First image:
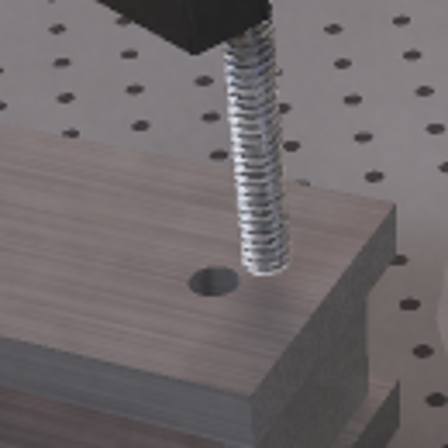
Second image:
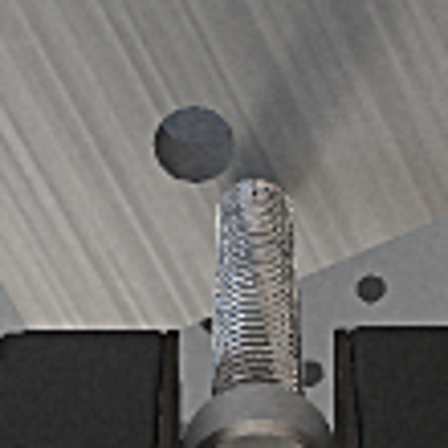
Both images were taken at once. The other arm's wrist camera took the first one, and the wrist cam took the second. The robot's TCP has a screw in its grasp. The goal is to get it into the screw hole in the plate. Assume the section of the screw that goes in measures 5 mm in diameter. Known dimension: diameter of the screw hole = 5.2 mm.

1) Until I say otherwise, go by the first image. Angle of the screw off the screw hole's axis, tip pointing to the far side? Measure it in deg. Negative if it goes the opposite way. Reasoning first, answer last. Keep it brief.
If it were straight, the screw would be seen about 55° from end-on
It's seen about 57° from end-on
Its tail end leans 57 - 55 = 2° to the far side, so its tip points to the near side
Final answer: -2

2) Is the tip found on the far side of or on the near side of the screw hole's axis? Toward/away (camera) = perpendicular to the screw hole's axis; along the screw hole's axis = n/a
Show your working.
The first image: tip at [267, 263], screw hole at [214, 281]
The second image: tip at [254, 213], screw hole at [194, 145]
Let g be the gap along the axis, d the offset away from the first image's camera, and s the offset to the right in the first image
s ≈ 5.3 mm
In the first image it looks 1.3 mm out along the axis: 0.82 g + 0.58 d - 0.01 s = 1.3
In the second image it looks 4.1 mm out along the axis: 0.38 g - 0.77 d + 0.51 s = 4.1
Solving: g = 2.2 mm, d = -0.7 mm
Final answer: Near side

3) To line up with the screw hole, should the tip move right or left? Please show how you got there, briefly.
Tip at [267, 263], screw hole at [214, 281]
Gap along the axis ≈ 2.2 mm
Pushed straight in, it lands at [268, 282]
Its miss has a component of 53.7 px right
Scale that way ≈ 10.09 px/mm
Offset = 53.7 / 10.09 = 5.3 mm
Final answer: Left

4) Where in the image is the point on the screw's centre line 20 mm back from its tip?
[252, 86]

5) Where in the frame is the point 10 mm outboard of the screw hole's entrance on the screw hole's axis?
[208, 197]

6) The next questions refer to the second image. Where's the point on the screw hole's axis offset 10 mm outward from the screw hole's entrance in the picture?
[191, 208]

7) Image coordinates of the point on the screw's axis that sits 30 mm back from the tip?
[258, 431]

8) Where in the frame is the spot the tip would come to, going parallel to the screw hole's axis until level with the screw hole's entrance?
[254, 200]

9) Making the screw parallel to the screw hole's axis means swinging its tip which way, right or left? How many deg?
0 degrees
